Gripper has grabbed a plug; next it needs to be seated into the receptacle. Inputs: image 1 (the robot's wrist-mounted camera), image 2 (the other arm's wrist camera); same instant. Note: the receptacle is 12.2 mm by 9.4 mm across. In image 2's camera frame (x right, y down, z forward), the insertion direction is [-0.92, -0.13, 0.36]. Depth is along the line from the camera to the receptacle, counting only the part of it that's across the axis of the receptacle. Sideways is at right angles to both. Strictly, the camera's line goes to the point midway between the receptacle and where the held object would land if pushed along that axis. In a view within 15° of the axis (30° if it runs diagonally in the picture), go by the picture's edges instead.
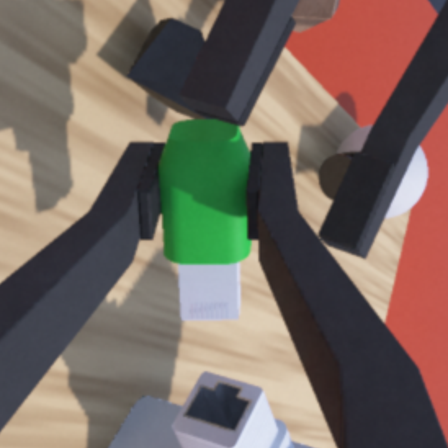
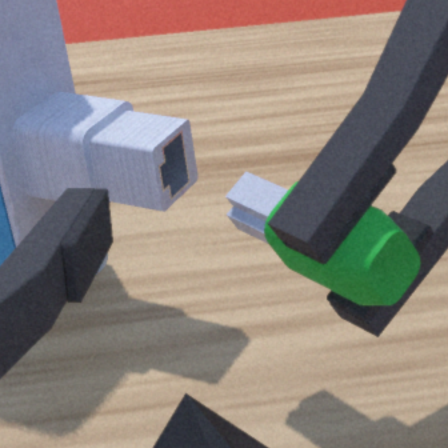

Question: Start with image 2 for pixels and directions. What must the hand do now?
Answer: Swing the plug's rear end 10.2° up in the image and 18.9° away from the camera, pivoting on its tip. Twist it 26.2° clockwise, as seen from its rear end. Move the plug 4.7 mm up in the image and 7.3 mm away from the camera. Then slide it straight in.
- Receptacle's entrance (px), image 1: (217, 408)
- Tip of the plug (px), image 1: (211, 311)
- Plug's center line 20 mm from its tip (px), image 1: (207, 224)
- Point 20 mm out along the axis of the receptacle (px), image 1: (193, 352)
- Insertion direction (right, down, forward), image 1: [0.20, 0.77, 0.61]
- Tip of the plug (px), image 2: (248, 200)
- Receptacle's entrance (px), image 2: (176, 165)
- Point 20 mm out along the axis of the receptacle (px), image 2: (258, 179)
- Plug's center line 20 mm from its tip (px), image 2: (316, 232)
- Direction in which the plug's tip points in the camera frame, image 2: [-0.72, -0.26, 0.64]
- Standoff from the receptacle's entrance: 22.3 mm
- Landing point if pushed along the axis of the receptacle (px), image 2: (154, 184)
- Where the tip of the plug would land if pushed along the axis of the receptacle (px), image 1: (236, 374)
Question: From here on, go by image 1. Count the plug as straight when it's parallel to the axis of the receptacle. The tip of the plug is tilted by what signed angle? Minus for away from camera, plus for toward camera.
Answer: +13.5°
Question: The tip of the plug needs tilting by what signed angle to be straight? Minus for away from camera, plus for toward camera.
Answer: -13.5°
